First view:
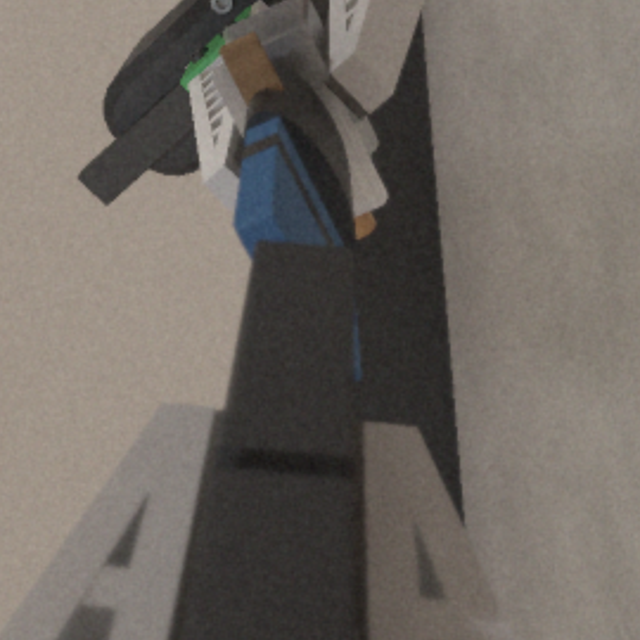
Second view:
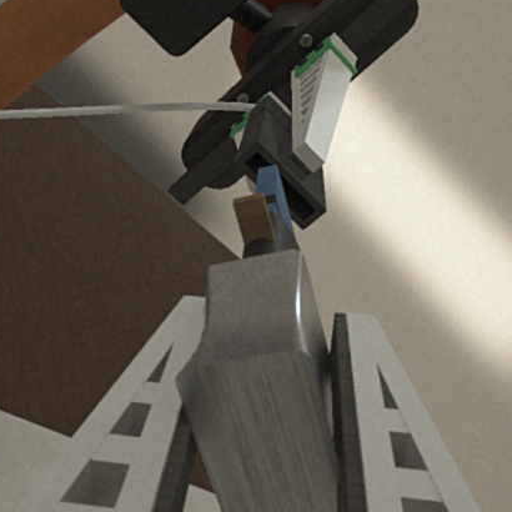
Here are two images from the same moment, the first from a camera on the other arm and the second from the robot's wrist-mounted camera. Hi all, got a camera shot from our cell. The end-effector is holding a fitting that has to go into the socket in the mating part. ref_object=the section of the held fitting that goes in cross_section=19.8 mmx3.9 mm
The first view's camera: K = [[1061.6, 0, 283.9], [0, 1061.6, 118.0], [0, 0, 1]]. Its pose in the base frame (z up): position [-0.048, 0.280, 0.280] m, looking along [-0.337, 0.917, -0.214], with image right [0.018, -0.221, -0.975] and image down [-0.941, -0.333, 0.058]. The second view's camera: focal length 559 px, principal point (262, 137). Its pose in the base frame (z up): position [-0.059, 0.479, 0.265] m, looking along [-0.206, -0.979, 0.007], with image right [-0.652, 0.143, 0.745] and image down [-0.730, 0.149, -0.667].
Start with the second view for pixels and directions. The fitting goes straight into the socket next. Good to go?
No. Turn the fitting 30 degrees anticlockwise, as seen from its tail end. Then slide it straight in.
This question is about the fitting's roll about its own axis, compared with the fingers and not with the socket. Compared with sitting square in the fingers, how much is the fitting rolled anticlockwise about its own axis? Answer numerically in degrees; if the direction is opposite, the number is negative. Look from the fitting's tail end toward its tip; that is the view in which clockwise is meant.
18
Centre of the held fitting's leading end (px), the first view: (298, 307)
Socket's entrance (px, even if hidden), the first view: (293, 371)
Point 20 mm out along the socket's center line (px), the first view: (303, 260)
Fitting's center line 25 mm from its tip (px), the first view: (300, 197)
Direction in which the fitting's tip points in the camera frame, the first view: [-0.02, 0.34, -0.94]
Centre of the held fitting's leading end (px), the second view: (278, 206)
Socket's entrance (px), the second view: (280, 187)
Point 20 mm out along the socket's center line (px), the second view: (277, 228)
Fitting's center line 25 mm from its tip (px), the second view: (276, 267)
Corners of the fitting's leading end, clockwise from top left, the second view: (259, 168), (277, 165), (297, 243), (280, 246)
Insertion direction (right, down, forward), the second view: [0.07, -0.33, 0.94]
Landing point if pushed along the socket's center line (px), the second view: (280, 186)
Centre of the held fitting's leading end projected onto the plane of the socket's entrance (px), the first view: (293, 371)
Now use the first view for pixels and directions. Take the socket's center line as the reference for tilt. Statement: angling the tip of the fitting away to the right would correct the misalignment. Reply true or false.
false
